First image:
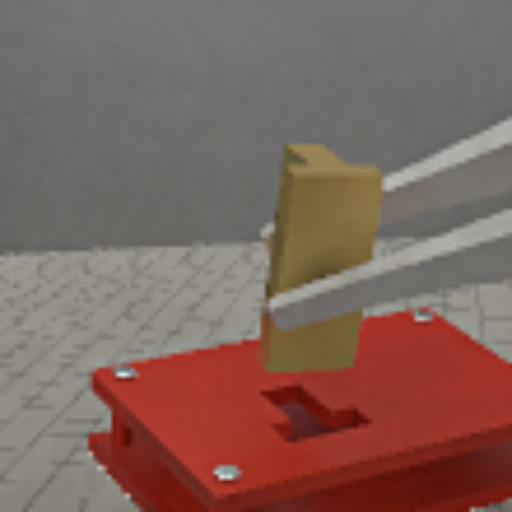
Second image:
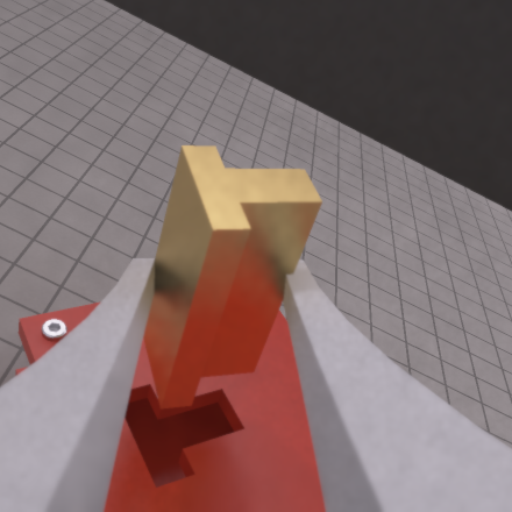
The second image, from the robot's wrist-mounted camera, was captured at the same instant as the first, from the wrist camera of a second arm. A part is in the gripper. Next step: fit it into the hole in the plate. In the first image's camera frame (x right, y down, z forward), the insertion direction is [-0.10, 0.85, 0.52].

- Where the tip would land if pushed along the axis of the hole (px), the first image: (287, 409)
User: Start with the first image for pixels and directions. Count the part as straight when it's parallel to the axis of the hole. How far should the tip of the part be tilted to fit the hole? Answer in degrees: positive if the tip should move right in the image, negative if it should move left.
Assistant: +2°
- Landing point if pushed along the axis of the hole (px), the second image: (186, 406)
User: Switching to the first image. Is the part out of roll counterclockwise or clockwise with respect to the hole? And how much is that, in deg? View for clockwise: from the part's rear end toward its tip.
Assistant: Clockwise, 11°
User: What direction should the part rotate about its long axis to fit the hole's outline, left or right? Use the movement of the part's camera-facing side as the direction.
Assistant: Right
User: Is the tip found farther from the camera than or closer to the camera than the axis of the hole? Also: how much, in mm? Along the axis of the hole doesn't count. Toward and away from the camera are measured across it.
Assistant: Closer, 0.4 mm
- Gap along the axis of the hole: 13.7 mm
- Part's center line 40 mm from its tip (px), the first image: (320, 163)
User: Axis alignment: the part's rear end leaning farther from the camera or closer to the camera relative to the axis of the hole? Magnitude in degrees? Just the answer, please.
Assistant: Farther, 1°
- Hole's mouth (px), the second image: (185, 422)
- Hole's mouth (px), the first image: (305, 410)
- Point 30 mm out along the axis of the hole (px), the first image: (319, 278)
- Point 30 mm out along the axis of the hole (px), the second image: (217, 311)
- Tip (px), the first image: (293, 350)
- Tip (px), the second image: (199, 359)
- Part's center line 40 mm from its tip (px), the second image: (254, 190)
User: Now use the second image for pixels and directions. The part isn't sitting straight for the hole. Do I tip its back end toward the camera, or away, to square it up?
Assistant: Away
